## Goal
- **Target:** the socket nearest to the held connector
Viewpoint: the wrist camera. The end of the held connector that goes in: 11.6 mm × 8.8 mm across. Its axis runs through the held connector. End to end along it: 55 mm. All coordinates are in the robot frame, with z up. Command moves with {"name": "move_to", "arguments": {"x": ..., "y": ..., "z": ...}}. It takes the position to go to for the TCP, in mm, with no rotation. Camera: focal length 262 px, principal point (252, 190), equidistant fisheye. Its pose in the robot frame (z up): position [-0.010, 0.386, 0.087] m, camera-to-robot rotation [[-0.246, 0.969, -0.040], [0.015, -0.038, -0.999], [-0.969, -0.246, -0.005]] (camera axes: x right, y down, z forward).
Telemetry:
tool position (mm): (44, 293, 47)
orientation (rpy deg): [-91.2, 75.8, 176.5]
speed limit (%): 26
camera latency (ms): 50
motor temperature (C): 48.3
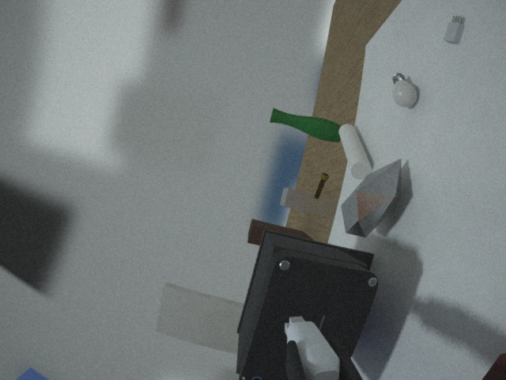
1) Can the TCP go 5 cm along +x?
{"name": "move_to", "arguments": {"x": 94, "y": 293, "z": 47}}
